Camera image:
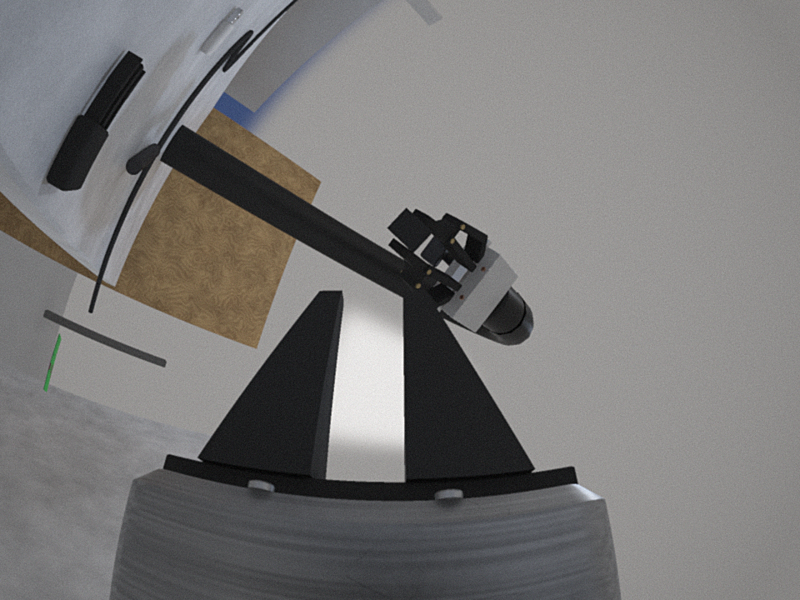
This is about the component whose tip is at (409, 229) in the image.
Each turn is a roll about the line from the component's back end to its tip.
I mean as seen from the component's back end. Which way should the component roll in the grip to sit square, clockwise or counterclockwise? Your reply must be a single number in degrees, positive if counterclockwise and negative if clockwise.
-6
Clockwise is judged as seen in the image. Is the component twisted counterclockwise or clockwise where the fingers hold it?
Clockwise
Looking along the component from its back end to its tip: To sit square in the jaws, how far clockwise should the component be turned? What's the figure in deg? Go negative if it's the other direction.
6
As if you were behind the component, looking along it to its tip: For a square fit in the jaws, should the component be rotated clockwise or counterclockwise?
Clockwise
